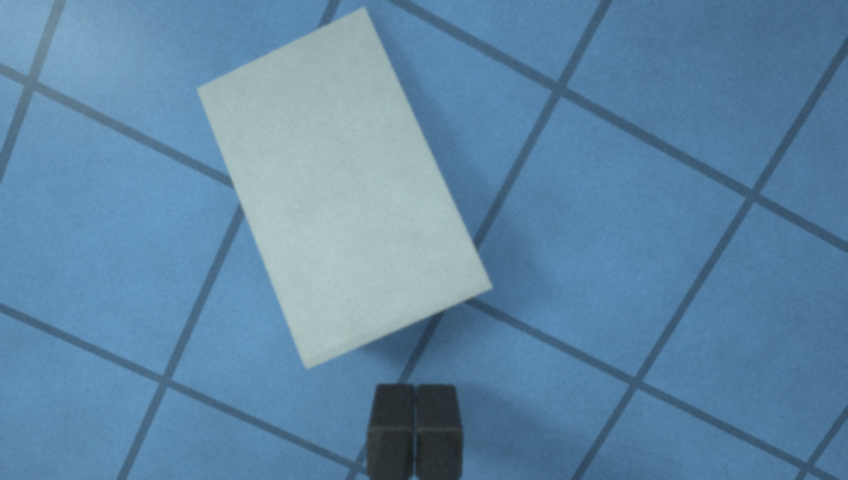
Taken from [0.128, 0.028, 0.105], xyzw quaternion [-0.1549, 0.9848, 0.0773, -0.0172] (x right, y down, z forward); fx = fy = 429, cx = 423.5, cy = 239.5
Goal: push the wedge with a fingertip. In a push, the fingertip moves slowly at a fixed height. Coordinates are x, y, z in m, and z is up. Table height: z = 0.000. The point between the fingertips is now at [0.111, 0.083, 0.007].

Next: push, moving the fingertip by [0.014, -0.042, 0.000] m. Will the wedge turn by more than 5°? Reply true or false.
true

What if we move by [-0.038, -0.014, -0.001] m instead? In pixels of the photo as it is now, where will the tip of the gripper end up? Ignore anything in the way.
[580, 398]
